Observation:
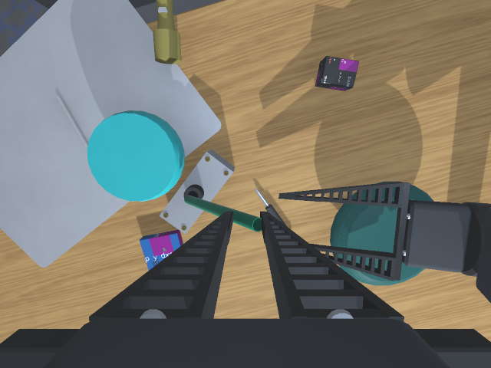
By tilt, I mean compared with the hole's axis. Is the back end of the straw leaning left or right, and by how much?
Right, 31°
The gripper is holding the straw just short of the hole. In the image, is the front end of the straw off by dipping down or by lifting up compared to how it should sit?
down
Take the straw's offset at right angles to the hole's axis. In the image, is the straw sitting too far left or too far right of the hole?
Left
